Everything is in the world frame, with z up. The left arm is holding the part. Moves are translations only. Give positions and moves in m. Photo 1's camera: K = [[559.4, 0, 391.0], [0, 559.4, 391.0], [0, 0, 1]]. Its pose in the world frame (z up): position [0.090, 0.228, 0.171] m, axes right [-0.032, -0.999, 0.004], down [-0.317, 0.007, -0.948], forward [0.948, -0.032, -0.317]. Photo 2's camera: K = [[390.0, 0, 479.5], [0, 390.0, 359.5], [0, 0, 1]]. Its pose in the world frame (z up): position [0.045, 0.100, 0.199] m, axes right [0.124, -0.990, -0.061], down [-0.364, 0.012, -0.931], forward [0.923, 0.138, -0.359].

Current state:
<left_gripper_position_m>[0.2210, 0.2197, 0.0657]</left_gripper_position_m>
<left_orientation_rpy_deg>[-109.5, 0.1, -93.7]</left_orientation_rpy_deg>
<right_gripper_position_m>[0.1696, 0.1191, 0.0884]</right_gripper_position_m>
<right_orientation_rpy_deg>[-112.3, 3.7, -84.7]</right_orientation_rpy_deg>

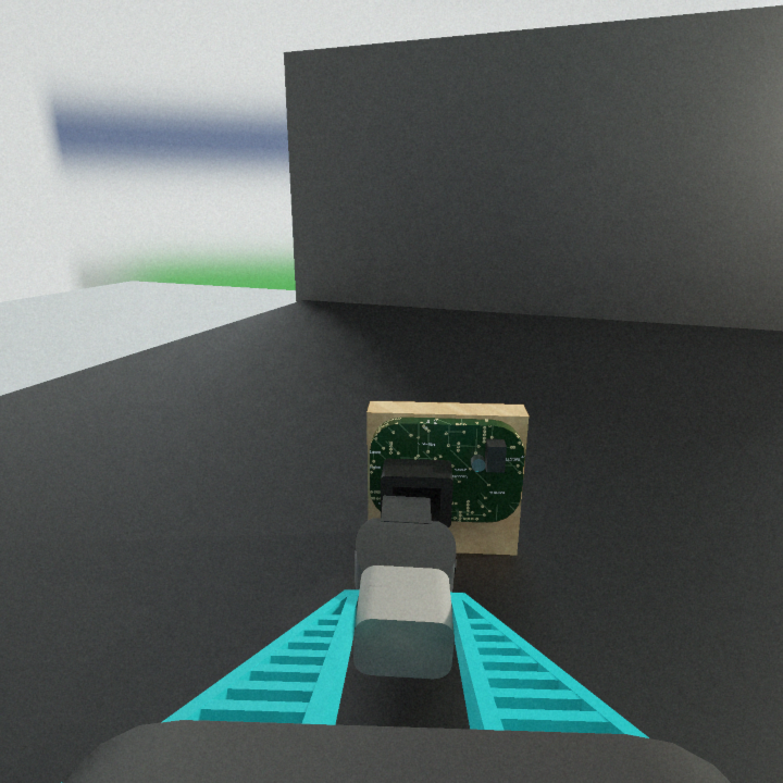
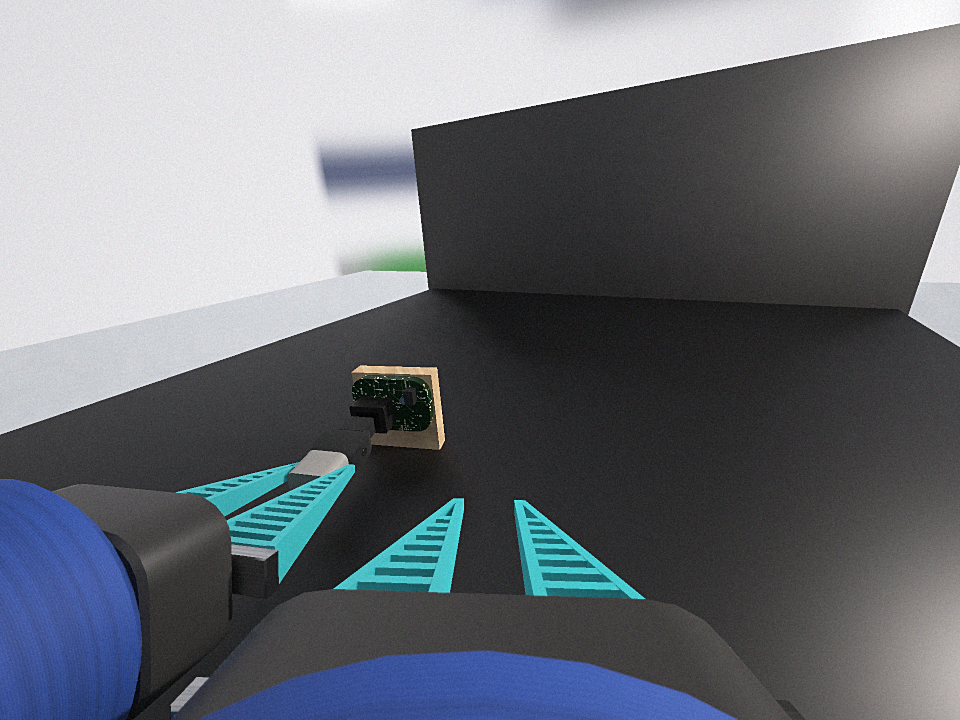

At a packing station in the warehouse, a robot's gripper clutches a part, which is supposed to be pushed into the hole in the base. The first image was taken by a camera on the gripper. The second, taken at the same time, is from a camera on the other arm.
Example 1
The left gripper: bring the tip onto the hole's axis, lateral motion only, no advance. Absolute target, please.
[0.2206, 0.2159, 0.0685]
